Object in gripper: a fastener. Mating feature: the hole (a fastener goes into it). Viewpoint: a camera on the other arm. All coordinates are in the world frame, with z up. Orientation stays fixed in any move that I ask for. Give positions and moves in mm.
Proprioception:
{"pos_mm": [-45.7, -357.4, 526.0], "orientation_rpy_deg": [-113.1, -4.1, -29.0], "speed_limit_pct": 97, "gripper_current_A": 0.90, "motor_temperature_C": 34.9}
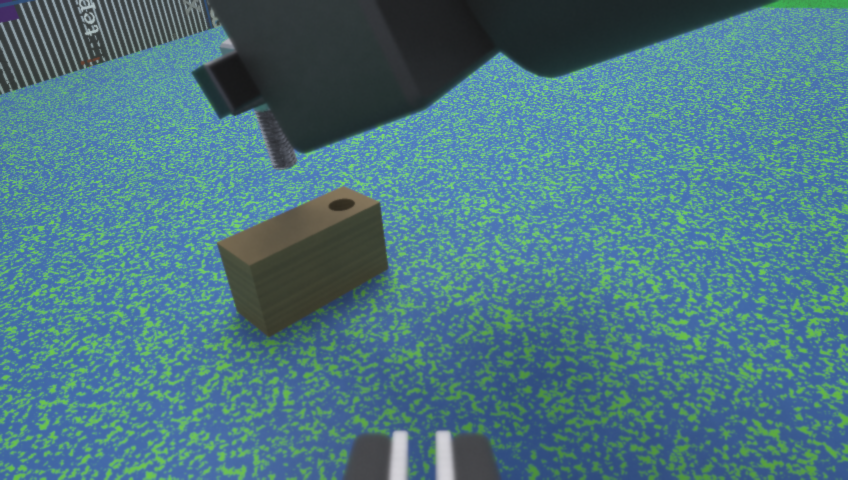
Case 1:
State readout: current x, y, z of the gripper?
[-45.7, -357.4, 526.0]
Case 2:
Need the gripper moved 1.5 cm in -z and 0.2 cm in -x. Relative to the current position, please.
[-2.0, 0.0, -15.0]
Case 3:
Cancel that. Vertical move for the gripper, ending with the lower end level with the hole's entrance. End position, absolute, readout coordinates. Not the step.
[-45.7, -357.4, 510.8]
